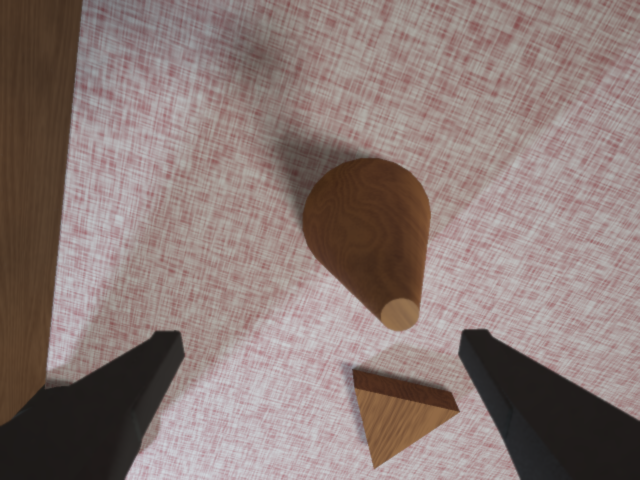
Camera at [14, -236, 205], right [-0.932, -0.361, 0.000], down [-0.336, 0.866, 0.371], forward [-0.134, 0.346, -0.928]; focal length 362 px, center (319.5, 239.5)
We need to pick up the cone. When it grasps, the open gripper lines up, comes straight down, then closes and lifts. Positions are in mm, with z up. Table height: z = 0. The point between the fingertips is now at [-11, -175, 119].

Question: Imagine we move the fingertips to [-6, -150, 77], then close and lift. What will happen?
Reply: A finger hits the cone on the way in.
